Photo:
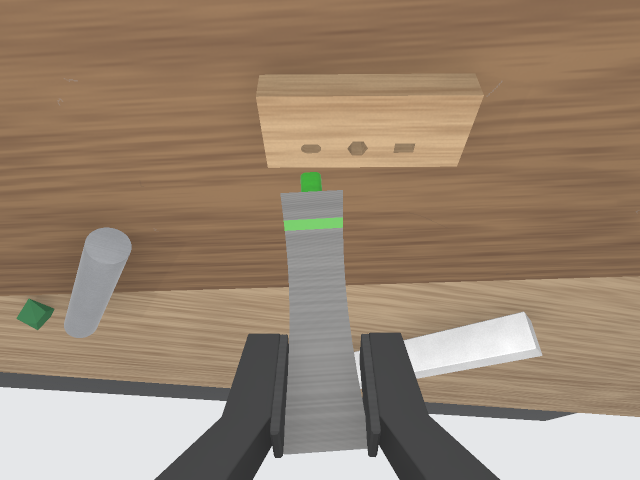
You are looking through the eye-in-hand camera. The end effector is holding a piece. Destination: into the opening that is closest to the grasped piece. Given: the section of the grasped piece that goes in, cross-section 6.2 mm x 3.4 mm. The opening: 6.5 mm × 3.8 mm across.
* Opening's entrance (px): (311, 148)
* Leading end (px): (310, 175)
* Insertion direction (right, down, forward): [0.00, -0.82, 0.58]
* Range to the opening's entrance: 12.8 cm
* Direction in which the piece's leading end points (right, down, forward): [-0.06, -0.86, 0.50]
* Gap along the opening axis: 13.4 mm

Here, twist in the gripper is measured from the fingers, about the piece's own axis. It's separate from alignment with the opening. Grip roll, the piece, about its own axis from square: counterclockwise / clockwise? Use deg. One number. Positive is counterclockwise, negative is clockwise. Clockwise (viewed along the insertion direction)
0

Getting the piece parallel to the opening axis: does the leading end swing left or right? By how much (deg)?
4° right

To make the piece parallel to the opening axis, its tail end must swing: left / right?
Left

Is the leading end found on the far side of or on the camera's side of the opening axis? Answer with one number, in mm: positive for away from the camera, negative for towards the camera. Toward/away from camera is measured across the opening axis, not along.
-1.4

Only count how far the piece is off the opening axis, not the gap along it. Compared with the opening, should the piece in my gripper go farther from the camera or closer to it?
It should go farther from the camera.

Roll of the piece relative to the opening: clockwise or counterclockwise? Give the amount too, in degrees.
0°

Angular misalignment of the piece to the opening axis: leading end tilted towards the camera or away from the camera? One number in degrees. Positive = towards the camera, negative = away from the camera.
5

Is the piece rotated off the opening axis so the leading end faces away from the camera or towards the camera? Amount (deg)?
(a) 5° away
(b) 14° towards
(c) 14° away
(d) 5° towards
d

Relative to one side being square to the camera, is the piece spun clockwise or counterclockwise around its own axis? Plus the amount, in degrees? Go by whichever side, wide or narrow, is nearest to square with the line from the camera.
0°
